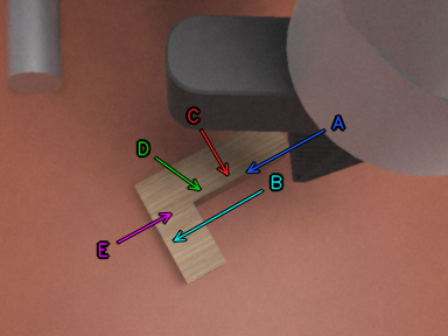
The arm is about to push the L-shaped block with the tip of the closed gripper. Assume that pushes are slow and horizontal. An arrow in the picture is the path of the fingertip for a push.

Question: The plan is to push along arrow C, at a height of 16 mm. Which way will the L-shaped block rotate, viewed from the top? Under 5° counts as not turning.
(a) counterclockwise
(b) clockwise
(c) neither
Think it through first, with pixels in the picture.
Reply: The push goes from (201, 130) to (227, 174).
In the picture, it goes mostly down.
The center of mass is at (205, 193).
The push's line passes right of the center of mass.
Pushing down, right of the center of mass, turns it clockwise.
Answer: b
